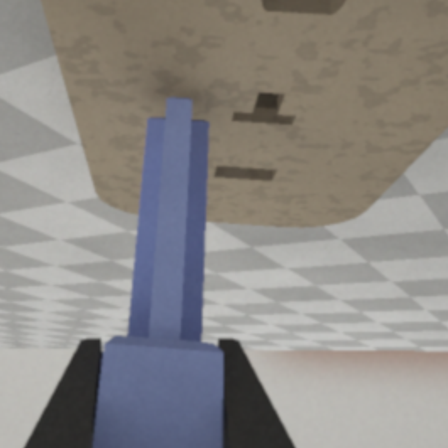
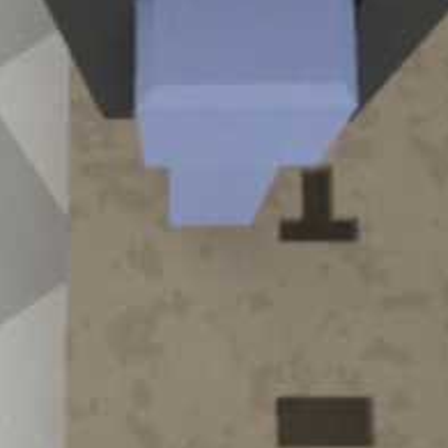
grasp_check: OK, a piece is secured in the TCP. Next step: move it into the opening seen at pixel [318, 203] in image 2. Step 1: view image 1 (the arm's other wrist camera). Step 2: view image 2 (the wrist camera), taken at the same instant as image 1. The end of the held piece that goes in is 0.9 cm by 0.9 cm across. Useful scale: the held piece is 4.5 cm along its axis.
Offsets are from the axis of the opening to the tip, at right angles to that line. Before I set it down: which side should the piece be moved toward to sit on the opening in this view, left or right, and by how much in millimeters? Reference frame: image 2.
Right, 13 millimeters

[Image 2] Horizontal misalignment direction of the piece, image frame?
left

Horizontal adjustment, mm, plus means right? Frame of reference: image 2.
13 mm

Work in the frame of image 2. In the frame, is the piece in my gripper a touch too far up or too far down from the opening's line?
up
